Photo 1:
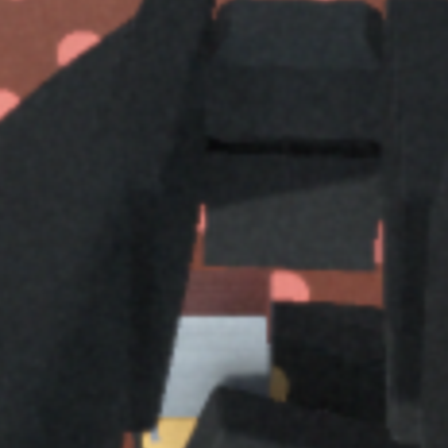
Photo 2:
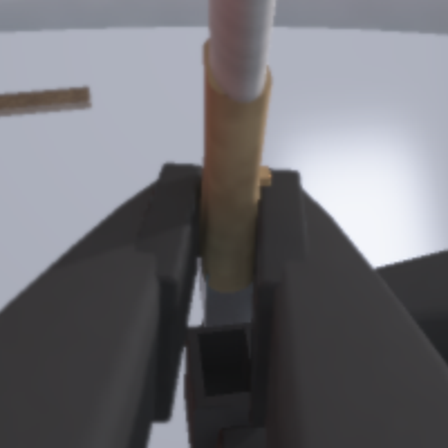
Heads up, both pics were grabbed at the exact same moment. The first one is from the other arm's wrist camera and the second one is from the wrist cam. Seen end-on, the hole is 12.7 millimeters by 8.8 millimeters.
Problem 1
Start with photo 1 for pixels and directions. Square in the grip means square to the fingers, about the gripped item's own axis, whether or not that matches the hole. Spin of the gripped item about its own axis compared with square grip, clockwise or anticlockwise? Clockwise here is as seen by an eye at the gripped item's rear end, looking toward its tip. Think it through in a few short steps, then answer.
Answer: Across its tip, its midline runs from [154, 292] to [266, 292]
Square in the fingers, that would run from [153, 299] to [265, 285]
So it's rolled about 11° anticlockwise
=> anticlockwise
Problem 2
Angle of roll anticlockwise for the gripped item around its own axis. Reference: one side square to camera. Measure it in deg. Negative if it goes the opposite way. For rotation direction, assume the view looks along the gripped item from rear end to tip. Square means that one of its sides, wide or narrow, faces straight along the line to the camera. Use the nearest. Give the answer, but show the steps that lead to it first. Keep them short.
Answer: Across its tip, its midline runs from [154, 292] to [266, 292]
Square to the camera, that would run from [153, 296] to [266, 288]
So it's rolled about 6° anticlockwise
=> 6
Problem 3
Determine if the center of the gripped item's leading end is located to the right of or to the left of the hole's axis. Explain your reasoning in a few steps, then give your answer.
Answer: Tip at [210, 292], hole at [292, 233]
Gap along the axis ≈ 6.9 mm
Pushed straight in, it lands at [210, 233]
Its miss has a component of 81.3 px to the left
Scale that way ≈ 9.77 px/mm
Offset = 81.3 / 9.77 = 8.3 mm
=> left
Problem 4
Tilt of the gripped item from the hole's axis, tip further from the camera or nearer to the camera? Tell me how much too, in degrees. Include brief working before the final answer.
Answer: Tip at [210, 292]
10 mm back along its center line: [212, 375]
If it were straight, that would be at [209, 375]
The difference has a component of 0.1 px nearer to the camera
At about 6.44 px/mm, that's 0.1 / 6.44 = 0.0 mm
Its rear end leans asin(0.0 / 10) = 0° that way
=> 0°
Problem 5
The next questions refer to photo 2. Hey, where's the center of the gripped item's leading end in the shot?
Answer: [223, 297]
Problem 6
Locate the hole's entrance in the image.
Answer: [225, 361]
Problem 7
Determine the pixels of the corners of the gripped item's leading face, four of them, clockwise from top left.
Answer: [198, 273], [239, 269], [249, 322], [205, 327]
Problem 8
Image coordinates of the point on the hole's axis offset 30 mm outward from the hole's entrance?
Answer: [232, 242]
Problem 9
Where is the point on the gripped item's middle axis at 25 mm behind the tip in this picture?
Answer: [228, 200]
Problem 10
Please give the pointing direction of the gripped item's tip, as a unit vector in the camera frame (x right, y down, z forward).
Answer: [-0.07, 0.83, 0.56]
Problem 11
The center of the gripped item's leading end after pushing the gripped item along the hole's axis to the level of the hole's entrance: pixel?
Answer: [222, 322]
